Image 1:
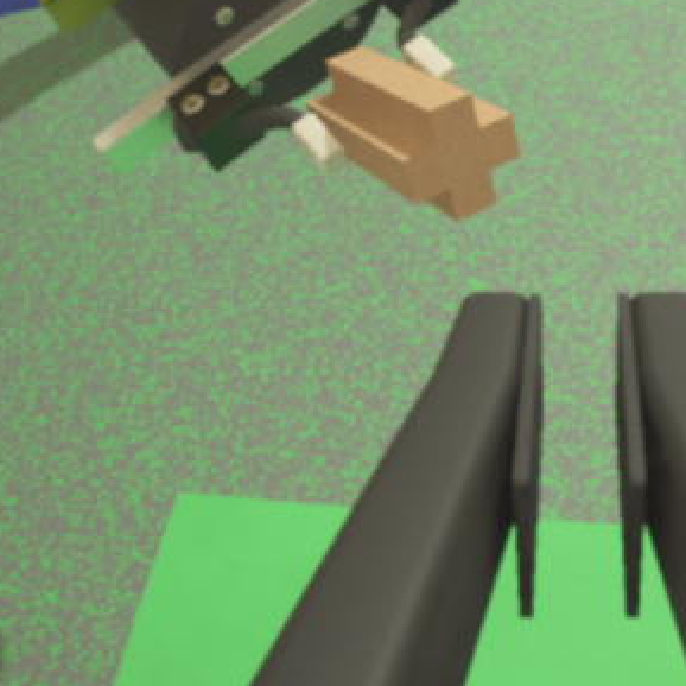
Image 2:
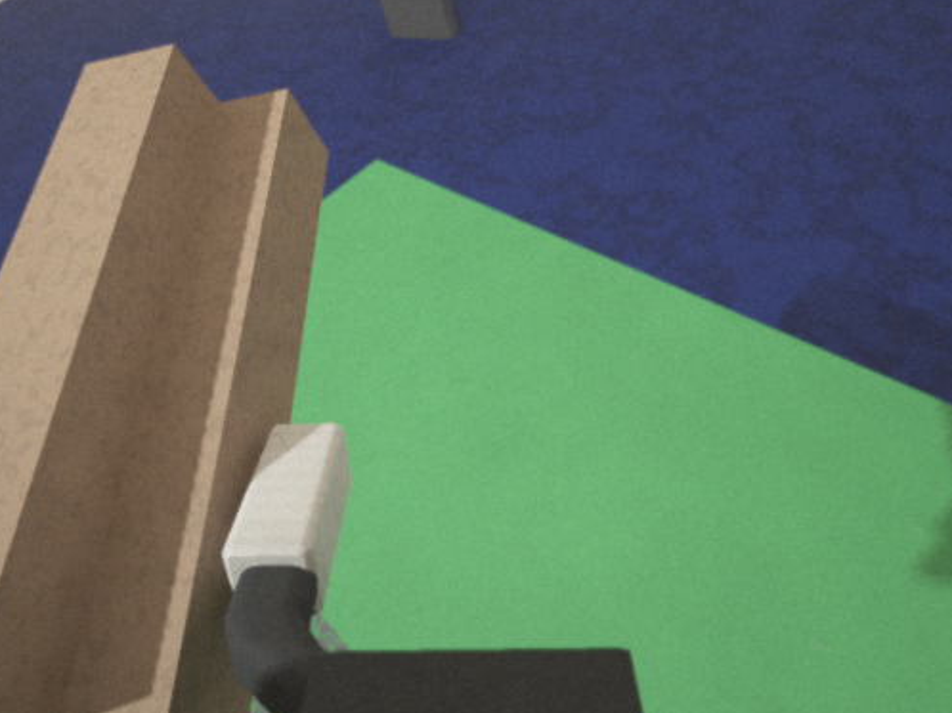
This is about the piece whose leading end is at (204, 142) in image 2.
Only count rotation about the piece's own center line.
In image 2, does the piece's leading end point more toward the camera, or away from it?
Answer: Away
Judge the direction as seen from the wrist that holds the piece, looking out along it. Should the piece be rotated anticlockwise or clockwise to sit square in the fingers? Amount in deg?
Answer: 13° clockwise
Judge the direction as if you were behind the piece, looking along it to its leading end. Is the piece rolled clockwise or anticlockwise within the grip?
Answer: Anticlockwise
